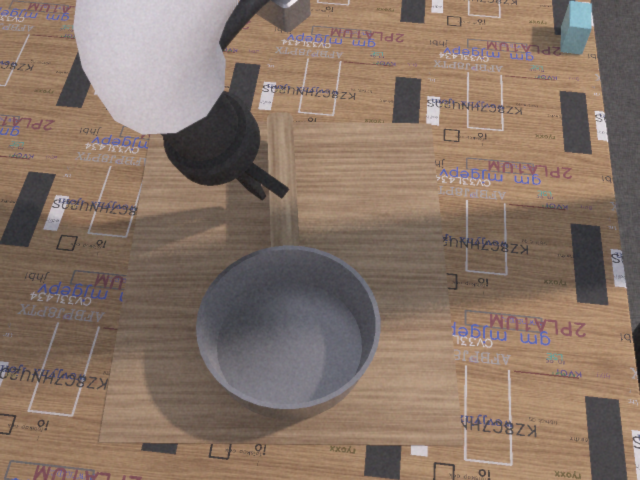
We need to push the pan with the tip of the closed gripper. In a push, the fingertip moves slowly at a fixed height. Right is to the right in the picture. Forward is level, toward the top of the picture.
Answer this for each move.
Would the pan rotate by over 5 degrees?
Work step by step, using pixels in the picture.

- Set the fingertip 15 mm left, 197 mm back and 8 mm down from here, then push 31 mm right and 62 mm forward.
Center of mass: [288, 322]
Path: [222, 430] to [271, 347]
Looking along the push, its line passes 1 mm left of the center of mass.
That leaves almost no lever to turn it.
Answer: No
